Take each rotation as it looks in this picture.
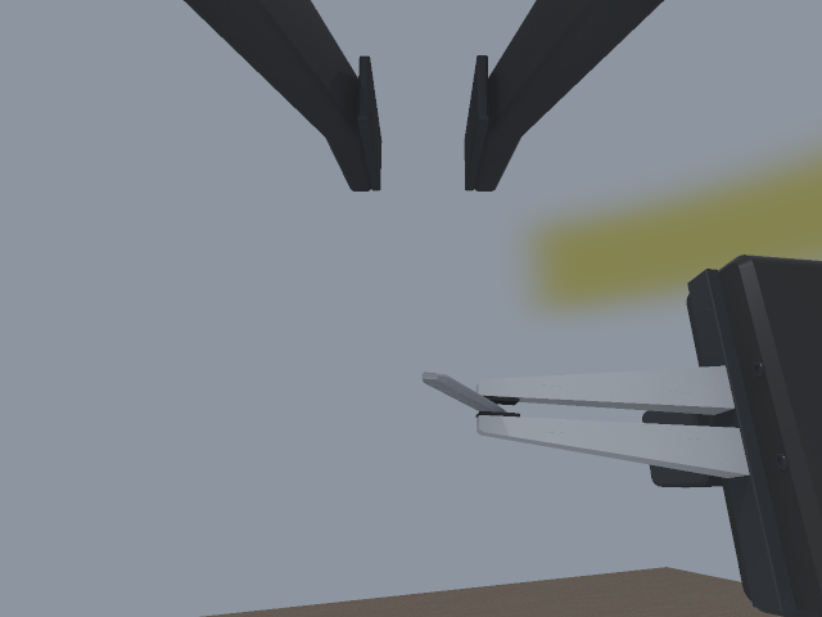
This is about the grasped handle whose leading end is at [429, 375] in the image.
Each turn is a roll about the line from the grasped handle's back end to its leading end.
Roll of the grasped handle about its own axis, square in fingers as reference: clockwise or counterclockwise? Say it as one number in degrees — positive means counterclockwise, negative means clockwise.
-10
